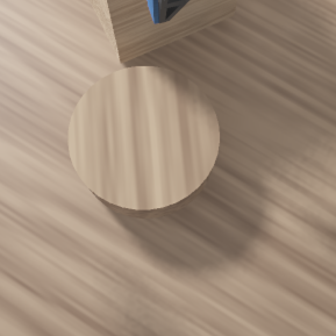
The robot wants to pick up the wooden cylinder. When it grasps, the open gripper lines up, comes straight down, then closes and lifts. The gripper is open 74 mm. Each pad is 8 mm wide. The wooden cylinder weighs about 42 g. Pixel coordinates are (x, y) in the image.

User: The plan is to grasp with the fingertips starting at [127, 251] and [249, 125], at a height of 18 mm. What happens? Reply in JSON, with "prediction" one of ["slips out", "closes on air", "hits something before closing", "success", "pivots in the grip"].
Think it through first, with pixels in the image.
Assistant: Way in: clear.
The fingers overlap it by 5 mm from their tips.
They meet a corner or a slope.
That's too steep for friction to hold.
Answer: {"prediction": "slips out"}
